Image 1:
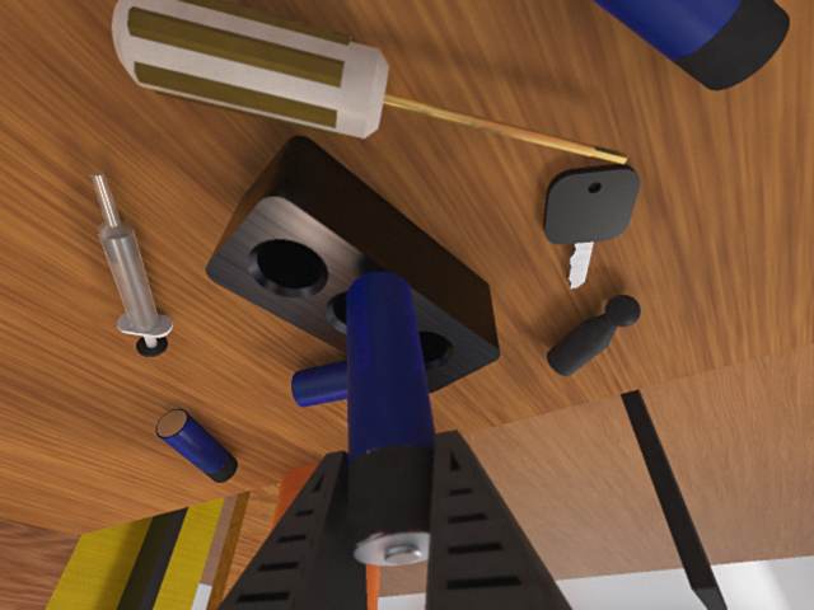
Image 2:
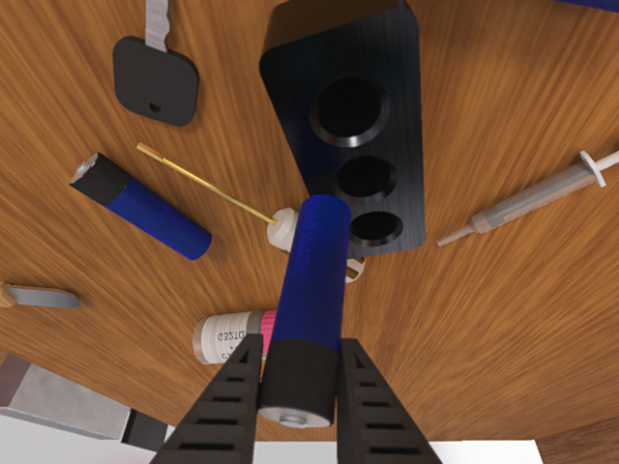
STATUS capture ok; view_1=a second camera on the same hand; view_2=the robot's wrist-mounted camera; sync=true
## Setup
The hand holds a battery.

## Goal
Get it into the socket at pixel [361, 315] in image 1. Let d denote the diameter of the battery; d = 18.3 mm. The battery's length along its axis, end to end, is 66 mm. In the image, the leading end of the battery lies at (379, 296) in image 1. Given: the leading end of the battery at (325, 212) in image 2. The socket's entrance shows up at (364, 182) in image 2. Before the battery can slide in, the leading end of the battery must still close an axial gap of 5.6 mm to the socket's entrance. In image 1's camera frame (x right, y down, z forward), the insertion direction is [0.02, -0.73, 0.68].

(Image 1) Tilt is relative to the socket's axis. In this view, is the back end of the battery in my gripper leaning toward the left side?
No
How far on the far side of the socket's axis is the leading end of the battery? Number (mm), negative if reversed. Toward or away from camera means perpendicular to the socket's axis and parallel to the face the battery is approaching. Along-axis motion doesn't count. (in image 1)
-15.4
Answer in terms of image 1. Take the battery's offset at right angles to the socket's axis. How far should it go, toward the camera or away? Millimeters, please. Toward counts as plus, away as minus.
-15.4 mm
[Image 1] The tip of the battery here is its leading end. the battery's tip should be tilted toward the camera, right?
yes
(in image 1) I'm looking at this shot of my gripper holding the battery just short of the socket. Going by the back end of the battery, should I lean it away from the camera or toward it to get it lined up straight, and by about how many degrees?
Away from the camera, 4°
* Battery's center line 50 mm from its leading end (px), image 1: (394, 466)
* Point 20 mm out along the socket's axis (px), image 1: (354, 367)
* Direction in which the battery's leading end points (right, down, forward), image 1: [-0.11, -0.69, 0.71]
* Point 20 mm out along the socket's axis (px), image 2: (370, 226)
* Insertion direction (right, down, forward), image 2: [0.01, -0.77, 0.63]
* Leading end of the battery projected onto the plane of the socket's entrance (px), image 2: (324, 201)
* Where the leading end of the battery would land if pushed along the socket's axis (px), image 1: (380, 282)
